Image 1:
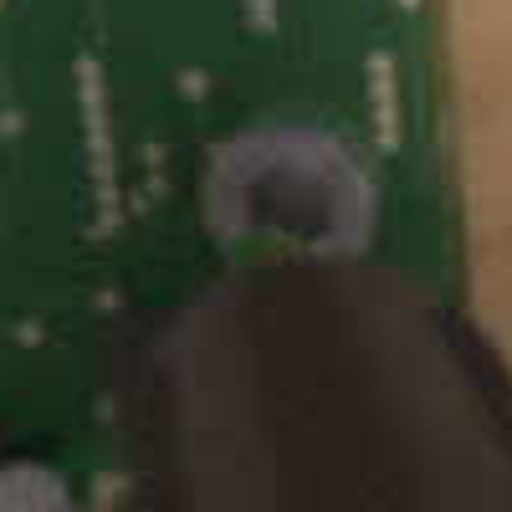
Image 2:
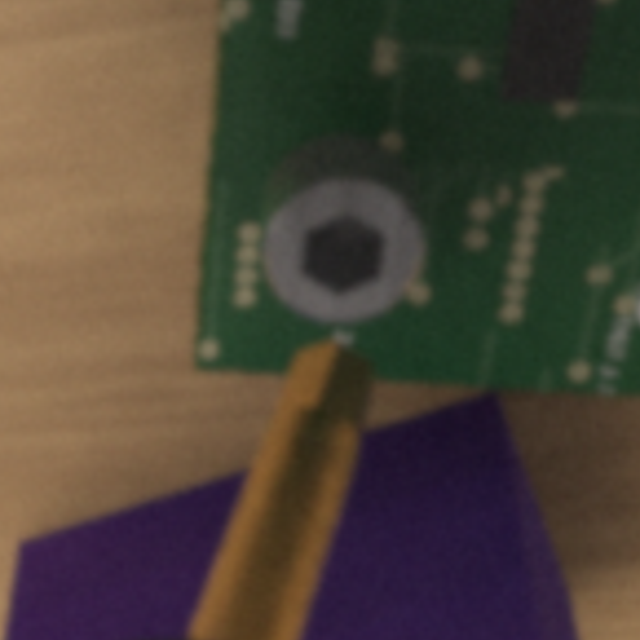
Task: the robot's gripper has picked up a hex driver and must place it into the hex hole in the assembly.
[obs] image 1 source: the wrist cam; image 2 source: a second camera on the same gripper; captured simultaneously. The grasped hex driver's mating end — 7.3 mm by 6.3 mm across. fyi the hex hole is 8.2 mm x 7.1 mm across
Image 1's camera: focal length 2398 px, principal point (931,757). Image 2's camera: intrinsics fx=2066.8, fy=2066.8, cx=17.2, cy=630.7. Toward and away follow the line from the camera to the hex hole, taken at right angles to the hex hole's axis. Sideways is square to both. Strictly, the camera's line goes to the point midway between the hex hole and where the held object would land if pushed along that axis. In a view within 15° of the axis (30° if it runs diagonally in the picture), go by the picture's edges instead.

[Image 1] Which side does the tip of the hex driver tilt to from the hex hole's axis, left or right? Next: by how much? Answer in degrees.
left, 8°
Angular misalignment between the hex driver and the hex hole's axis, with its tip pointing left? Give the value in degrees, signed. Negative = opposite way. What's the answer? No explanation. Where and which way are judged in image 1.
8
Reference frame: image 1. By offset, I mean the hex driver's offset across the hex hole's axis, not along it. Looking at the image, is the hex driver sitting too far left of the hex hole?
No
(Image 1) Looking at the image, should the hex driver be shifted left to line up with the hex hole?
Yes
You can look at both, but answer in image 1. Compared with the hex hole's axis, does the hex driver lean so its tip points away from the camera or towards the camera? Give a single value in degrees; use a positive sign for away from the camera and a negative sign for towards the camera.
10
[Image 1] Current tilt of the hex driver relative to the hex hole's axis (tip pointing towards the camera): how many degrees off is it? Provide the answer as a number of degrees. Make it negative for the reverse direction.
-10
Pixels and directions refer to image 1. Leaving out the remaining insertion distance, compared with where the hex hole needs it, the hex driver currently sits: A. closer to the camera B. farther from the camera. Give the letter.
A
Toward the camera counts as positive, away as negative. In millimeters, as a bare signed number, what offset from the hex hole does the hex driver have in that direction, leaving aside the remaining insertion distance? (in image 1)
1.2
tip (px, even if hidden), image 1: (269,266)
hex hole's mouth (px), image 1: (288,208)
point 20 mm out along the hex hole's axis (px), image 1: (254,276)
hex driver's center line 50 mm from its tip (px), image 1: (326,438)
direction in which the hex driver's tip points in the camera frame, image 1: [-0.31, -0.39, 0.87]
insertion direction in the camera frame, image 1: [-0.10, -0.47, 0.88]
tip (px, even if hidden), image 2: (335,374)
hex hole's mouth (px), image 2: (343,255)
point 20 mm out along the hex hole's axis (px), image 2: (351,369)
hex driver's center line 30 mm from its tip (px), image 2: (255,605)
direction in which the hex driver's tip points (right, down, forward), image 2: [0.30, -0.63, 0.72]
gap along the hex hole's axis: 19.8 mm
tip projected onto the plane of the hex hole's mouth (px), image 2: (328,261)
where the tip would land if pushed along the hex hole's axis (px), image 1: (301,199)
